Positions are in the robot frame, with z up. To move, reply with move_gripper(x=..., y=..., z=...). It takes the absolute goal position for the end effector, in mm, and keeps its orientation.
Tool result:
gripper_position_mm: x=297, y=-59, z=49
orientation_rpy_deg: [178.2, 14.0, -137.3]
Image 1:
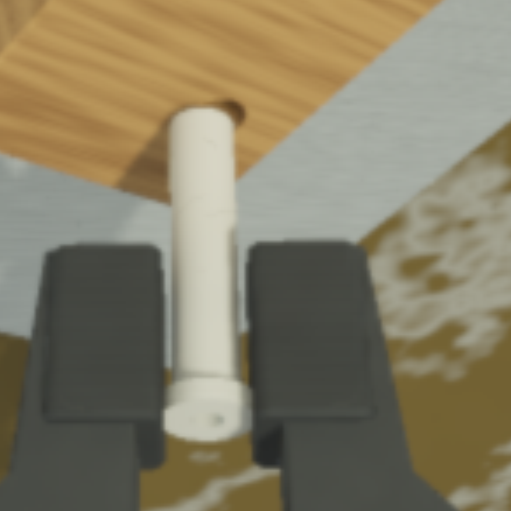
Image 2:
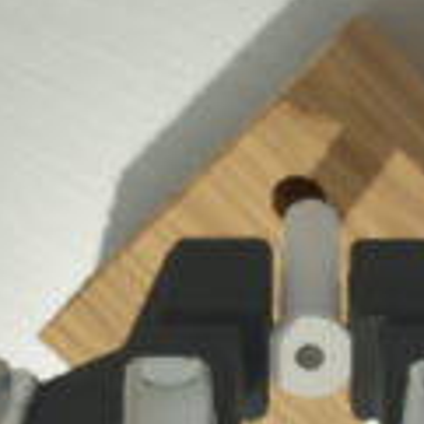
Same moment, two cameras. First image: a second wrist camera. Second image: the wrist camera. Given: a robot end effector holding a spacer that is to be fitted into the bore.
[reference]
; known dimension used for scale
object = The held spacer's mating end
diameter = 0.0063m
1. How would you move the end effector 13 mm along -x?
move_gripper(x=284, y=-59, z=49)
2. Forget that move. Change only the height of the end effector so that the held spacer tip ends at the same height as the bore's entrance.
move_gripper(x=297, y=-59, z=47)
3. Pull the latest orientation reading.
[178.2, 14.0, -137.3]
